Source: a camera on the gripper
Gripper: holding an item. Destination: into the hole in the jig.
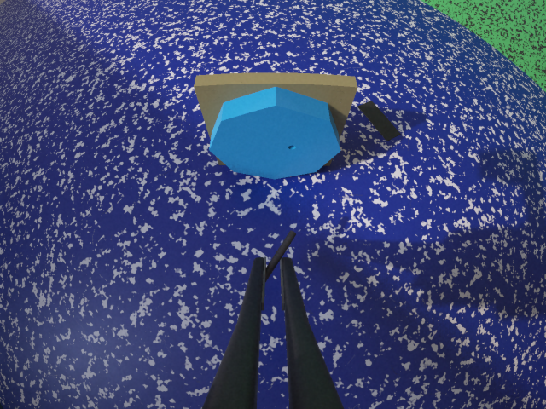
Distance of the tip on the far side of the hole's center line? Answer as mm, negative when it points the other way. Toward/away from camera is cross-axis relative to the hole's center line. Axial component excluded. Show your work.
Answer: Tip at [293, 232], hole at [291, 147]
Gap along the axis ≈ 48.5 mm
Pushed straight in, it lands at [291, 156]
Its miss has a component of 8.7 px away from the camera
Scale that way ≈ 0.88 px/mm
Offset = 8.7 / 0.88 = 9.9 mm
Answer: +9.9
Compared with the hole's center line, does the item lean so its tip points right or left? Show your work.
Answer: Tip at [293, 232]
20 mm back along its center line: [274, 262]
If it were straight, that would be at [293, 268]
The difference has a component of 19.7 px left
At about 1.89 px/mm, that's 19.7 / 1.89 = 10.4 mm
Its tail end leans asin(10.4 / 20) = 31° that way, so its tip points right
Answer: right
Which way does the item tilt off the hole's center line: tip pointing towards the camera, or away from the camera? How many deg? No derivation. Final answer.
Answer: away, 7°
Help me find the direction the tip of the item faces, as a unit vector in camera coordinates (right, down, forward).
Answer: [0.53, -0.76, 0.38]
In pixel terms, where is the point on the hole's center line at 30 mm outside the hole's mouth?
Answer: [293, 194]
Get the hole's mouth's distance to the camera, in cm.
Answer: 16.7 cm
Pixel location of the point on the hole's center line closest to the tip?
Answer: [294, 227]
